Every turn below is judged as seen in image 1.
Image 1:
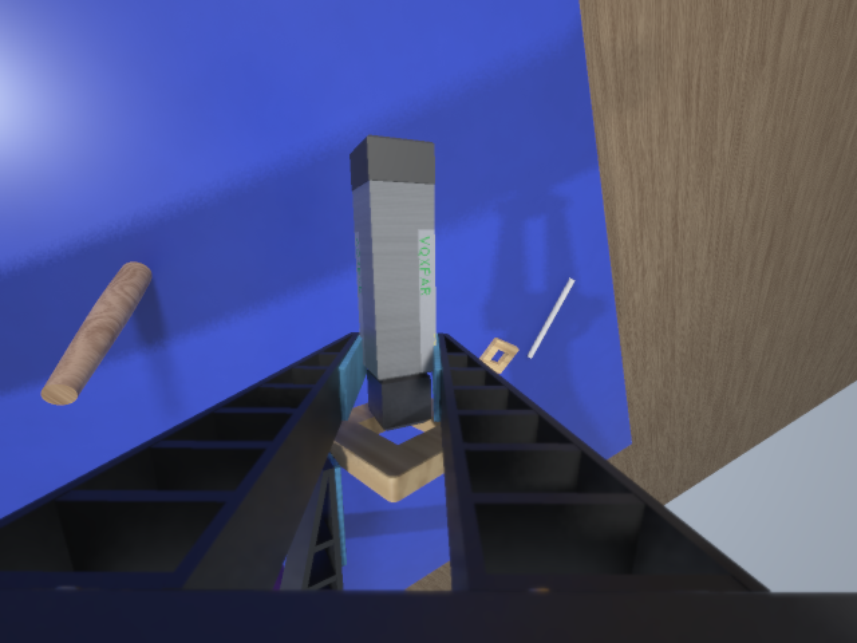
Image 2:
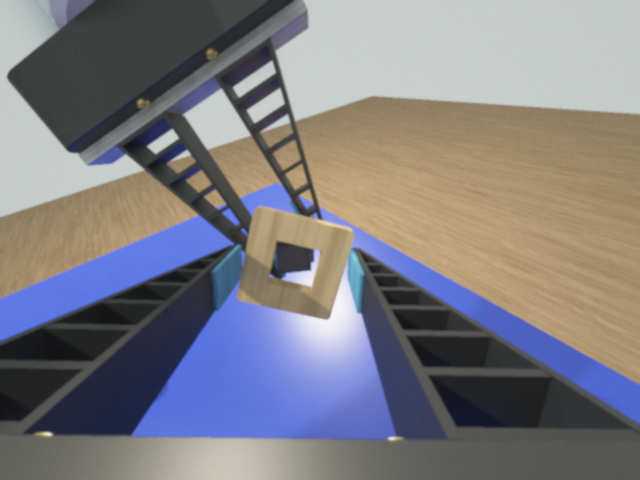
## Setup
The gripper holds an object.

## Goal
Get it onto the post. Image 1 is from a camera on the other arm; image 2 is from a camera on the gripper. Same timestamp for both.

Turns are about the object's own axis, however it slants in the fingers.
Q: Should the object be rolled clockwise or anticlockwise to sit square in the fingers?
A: Clockwise
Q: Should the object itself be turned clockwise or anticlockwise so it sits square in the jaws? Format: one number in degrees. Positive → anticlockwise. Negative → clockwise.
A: -13
